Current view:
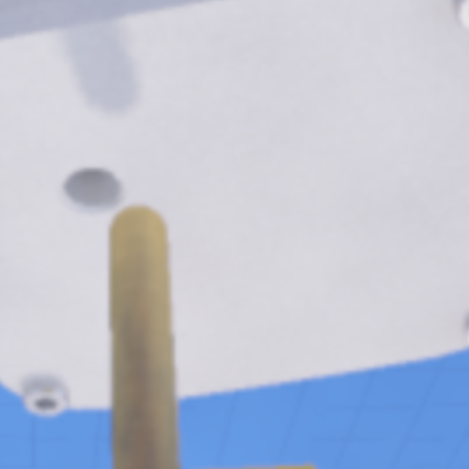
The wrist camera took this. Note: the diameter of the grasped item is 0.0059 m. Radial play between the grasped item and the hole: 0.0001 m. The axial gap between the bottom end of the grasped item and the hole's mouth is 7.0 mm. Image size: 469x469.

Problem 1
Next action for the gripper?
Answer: Move the grasped item 5 mm left and 5 mm away from the camera. Then slide it straight in.
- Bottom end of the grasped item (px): (137,212)
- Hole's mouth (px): (92,191)
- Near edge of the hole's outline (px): (91,171)
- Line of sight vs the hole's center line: 48°
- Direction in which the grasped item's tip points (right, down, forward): [-0.02, -0.68, 0.73]
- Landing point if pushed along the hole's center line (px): (135,161)
